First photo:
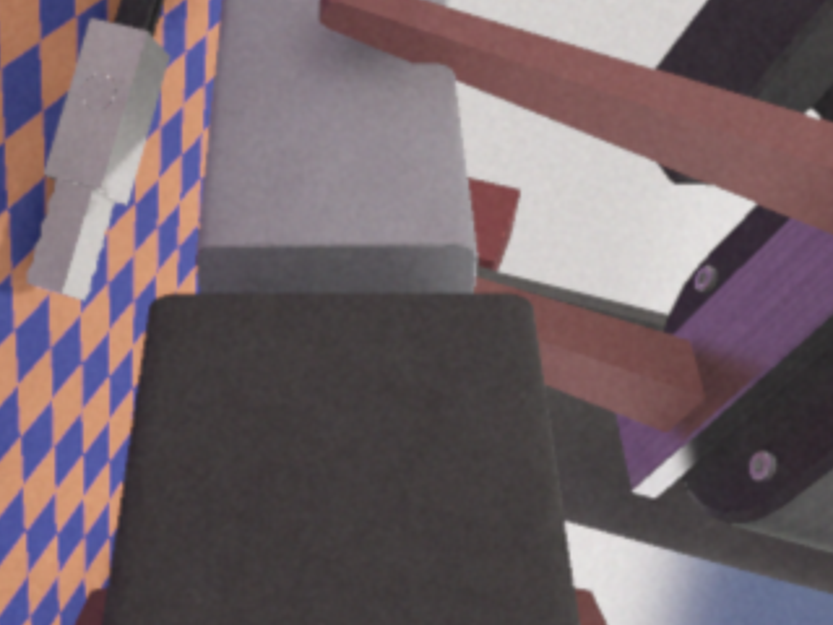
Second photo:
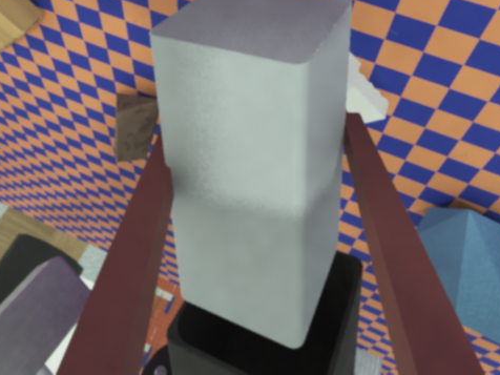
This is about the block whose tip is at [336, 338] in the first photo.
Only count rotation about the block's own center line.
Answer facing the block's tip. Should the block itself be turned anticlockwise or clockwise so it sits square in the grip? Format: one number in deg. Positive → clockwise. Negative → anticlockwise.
25
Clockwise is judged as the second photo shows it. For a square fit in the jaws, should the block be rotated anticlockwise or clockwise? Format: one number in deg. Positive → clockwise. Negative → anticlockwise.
-25
